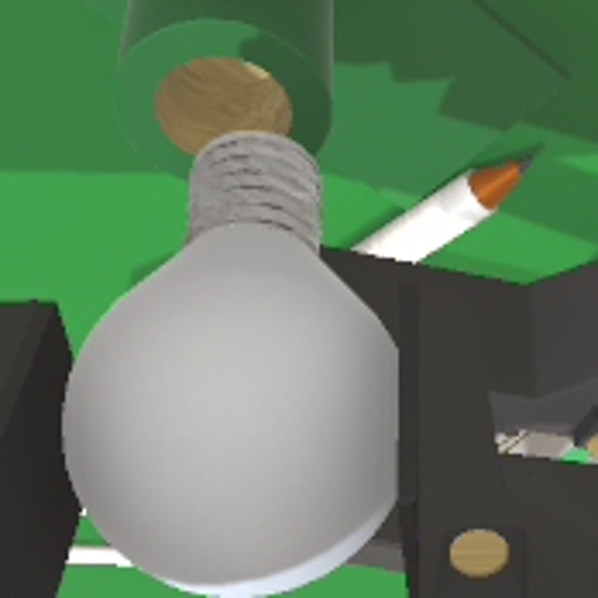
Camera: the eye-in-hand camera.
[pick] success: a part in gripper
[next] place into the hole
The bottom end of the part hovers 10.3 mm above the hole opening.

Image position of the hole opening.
(223, 111)
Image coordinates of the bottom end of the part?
(256, 175)
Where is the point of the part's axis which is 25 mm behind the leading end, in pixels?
(248, 325)
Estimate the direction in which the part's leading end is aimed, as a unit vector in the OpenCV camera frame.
[-0.08, -0.79, 0.61]
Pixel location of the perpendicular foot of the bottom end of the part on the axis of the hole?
(218, 164)
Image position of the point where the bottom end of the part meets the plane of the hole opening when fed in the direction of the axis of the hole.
(260, 122)
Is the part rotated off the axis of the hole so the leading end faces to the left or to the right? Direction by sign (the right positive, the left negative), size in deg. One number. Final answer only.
0
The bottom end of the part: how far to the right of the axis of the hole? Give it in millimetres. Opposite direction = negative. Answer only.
+4.9
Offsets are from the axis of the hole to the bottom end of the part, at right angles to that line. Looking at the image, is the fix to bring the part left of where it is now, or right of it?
The fix is to bring it left.
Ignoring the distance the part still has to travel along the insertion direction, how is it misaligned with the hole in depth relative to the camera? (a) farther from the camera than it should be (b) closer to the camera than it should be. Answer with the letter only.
a
